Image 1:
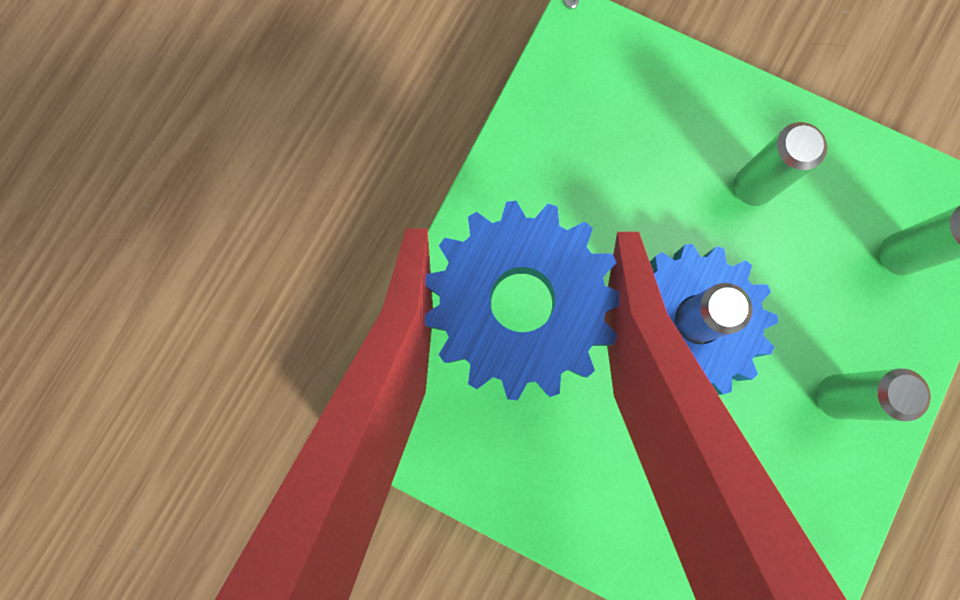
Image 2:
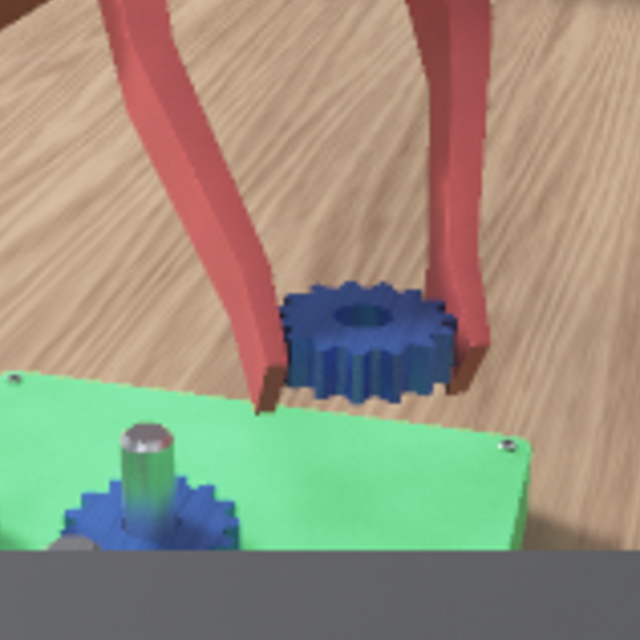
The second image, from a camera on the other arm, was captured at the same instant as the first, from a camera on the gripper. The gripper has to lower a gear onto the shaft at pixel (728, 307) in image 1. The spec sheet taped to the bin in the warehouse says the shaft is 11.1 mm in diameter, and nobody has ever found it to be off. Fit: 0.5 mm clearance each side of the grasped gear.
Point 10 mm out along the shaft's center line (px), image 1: (744, 300)
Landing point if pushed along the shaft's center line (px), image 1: (519, 310)
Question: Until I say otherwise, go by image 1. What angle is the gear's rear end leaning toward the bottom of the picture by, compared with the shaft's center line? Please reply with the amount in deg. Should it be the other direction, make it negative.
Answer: 3
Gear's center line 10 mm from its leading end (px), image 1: (522, 299)
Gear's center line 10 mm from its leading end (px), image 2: (363, 318)
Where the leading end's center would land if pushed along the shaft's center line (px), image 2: (360, 406)
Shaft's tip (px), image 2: (146, 432)
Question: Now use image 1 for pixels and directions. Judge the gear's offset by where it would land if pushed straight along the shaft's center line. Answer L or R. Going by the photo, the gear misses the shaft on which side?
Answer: L
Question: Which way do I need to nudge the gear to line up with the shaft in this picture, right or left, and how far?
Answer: Right, 44.3 mm
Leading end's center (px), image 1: (521, 303)
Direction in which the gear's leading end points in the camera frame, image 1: [0.04, 0.09, 1.00]
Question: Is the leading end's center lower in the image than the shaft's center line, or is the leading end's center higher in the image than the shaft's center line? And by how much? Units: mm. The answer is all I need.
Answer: 0.6 mm lower
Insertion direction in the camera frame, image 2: [0.01, 0.90, 0.44]
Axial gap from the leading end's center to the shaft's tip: 9.9 mm
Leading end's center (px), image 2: (361, 363)
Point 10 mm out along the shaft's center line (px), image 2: (144, 388)
